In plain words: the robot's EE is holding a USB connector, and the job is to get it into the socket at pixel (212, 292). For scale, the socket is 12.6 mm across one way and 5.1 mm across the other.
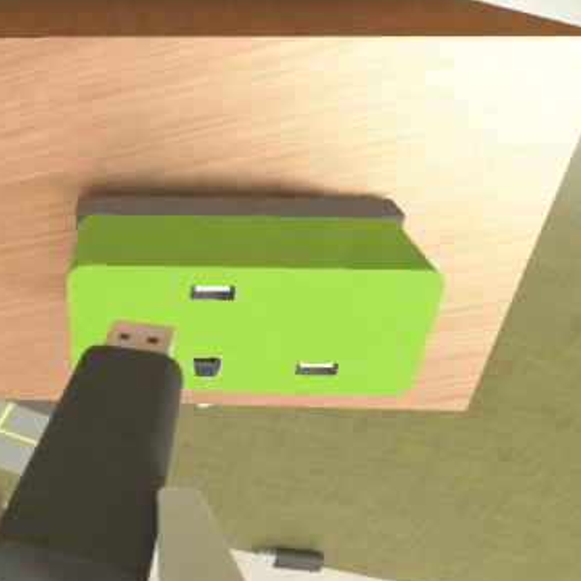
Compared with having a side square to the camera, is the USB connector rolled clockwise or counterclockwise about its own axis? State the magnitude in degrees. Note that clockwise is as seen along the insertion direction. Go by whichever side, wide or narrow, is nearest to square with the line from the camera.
counterclockwise, 15°

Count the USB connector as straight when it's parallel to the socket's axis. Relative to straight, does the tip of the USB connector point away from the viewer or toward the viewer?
away

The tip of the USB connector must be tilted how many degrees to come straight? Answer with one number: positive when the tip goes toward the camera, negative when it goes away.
+12°

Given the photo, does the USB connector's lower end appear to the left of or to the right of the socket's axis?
left

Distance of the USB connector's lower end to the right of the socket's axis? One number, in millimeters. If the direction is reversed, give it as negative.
-17

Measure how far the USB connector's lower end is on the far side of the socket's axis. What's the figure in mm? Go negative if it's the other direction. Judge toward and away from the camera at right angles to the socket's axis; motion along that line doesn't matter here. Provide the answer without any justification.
-26

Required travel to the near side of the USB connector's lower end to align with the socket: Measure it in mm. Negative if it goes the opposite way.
-26

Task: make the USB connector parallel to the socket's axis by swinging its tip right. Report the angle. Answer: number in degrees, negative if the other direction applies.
-9
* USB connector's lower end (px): [143, 332]
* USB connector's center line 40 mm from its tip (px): [84, 513]
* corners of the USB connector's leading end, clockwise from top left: [113, 318], [175, 326], [174, 346], [113, 338]
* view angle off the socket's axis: 40°
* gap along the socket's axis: 41 mm
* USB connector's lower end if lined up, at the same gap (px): [235, 418]
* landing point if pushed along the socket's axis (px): [143, 221]
